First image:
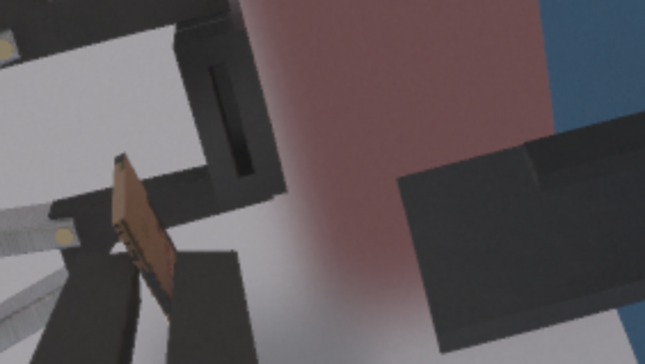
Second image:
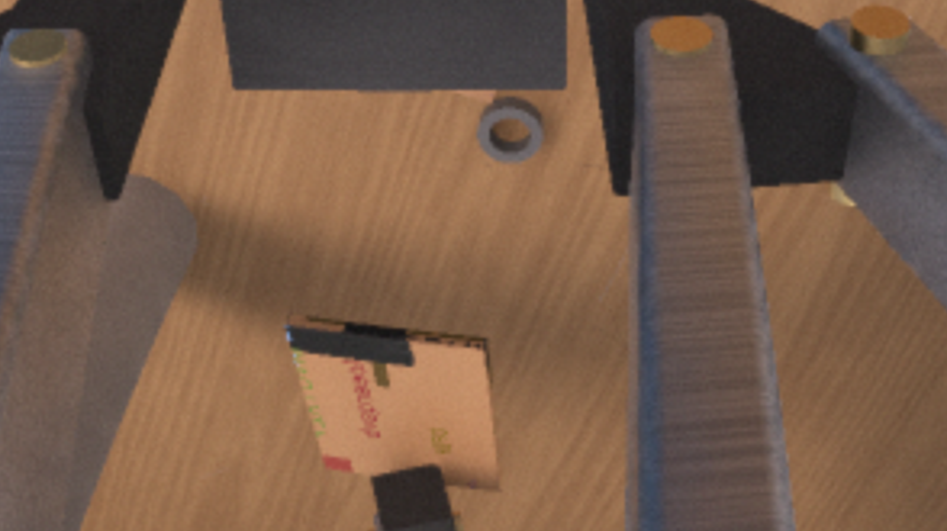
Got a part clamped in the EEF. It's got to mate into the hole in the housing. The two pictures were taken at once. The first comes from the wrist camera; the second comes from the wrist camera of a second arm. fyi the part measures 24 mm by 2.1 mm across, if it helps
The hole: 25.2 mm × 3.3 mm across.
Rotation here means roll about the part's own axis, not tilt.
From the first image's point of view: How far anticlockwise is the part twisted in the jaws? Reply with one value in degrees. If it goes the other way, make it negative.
23.9
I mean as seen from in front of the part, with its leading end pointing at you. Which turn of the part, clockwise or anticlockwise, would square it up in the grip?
Anticlockwise
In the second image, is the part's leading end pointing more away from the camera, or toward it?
Toward
